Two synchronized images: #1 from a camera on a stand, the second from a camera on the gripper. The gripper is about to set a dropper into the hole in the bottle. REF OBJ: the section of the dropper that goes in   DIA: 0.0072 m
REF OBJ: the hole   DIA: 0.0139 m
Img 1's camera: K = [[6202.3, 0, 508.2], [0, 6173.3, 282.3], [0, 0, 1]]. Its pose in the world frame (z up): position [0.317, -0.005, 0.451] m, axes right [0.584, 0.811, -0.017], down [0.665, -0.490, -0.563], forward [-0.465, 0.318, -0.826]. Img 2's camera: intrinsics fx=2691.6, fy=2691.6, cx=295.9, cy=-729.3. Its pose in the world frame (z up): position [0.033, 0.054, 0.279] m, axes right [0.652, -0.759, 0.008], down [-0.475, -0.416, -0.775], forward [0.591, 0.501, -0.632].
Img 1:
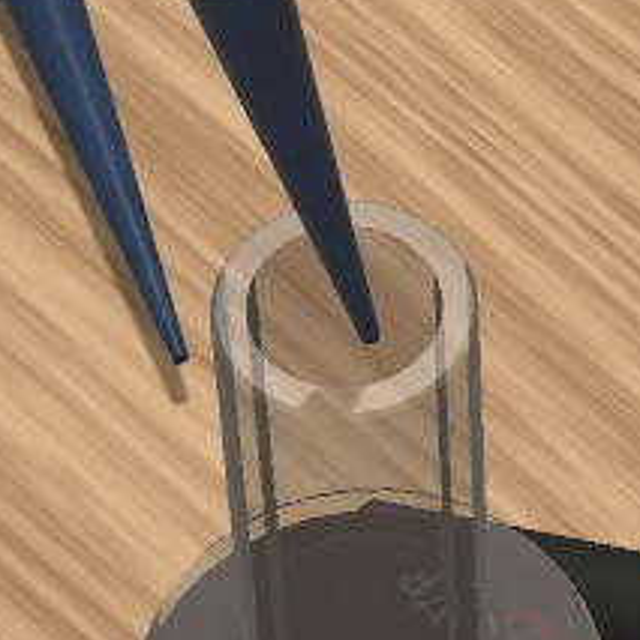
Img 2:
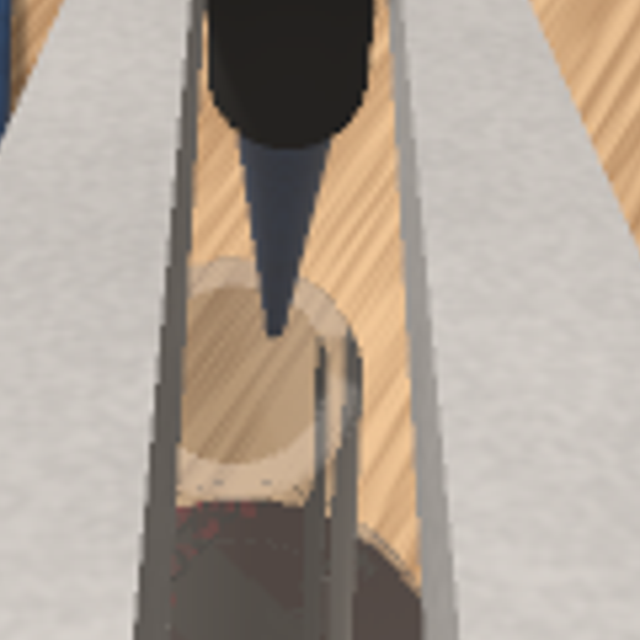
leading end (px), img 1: (370, 335)
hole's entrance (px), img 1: (344, 306)
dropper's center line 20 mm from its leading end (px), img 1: (306, 167)
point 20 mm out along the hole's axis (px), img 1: (332, 141)
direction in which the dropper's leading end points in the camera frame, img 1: [0.20, 0.57, 0.79]
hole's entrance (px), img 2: (235, 372)
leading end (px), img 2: (274, 328)
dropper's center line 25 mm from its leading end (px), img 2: (281, 199)
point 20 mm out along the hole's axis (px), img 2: (233, 223)
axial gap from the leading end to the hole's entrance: 1.4 mm
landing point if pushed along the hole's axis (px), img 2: (274, 338)
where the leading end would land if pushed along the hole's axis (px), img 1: (371, 346)
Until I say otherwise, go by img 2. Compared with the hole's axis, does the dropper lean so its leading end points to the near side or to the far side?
far side
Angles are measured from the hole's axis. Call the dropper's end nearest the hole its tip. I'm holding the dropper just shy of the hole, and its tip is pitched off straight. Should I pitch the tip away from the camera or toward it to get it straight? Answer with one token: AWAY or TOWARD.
TOWARD
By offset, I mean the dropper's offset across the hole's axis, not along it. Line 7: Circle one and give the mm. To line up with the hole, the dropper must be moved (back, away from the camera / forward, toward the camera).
Forward, toward the camera, 2.7 mm
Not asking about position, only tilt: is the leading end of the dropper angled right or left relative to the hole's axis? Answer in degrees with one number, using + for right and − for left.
-0.8
